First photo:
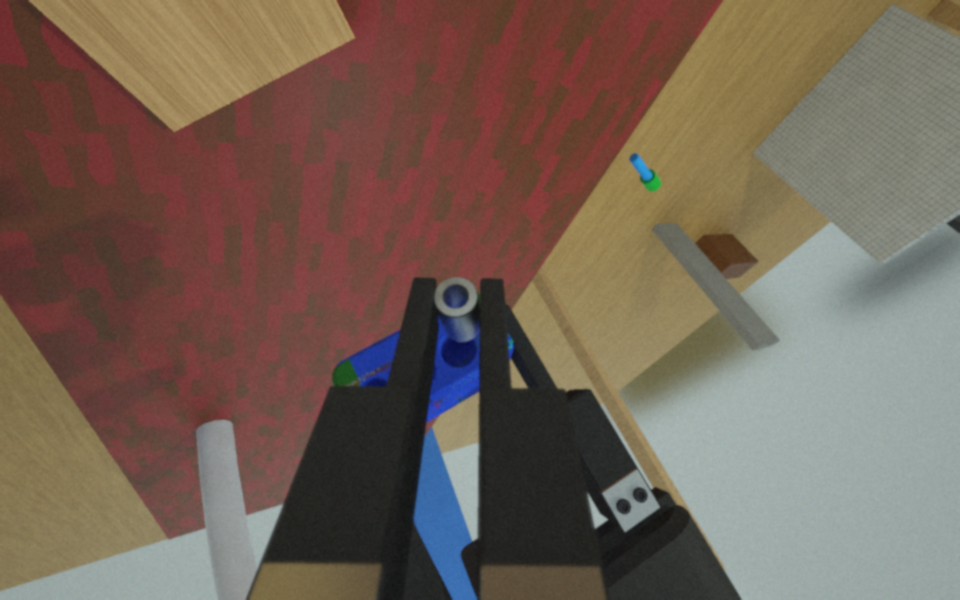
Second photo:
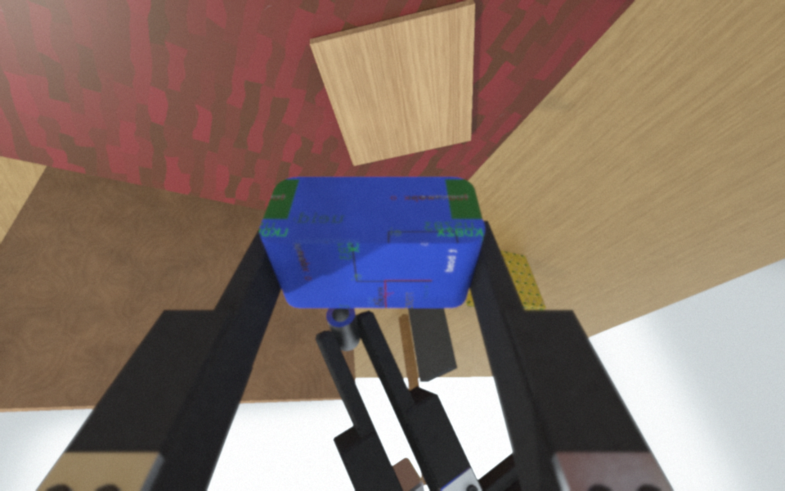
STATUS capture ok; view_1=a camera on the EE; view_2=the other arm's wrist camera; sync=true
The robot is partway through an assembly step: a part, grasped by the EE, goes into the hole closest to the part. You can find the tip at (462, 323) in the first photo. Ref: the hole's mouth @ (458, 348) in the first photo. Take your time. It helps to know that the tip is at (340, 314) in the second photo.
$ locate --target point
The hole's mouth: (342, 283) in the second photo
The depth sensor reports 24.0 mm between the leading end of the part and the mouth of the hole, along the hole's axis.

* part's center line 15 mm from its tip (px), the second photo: (344, 330)
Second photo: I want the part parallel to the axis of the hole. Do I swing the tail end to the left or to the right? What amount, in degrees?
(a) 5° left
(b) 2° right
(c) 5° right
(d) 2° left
d
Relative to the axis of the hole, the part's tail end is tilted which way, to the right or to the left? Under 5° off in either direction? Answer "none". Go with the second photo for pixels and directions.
none
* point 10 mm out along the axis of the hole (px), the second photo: (344, 297)
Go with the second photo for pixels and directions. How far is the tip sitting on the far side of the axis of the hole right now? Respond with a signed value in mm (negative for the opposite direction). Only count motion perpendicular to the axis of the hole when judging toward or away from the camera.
1.5
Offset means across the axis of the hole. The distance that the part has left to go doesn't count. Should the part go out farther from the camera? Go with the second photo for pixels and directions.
No
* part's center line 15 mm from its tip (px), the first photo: (458, 307)
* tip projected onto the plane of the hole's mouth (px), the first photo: (464, 343)
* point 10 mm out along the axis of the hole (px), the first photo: (456, 341)
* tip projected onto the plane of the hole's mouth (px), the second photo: (334, 282)
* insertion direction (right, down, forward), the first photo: [0.00, 0.38, 0.93]
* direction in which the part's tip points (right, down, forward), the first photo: [0.04, 0.38, 0.92]
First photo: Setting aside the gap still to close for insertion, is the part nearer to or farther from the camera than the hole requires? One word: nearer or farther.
farther
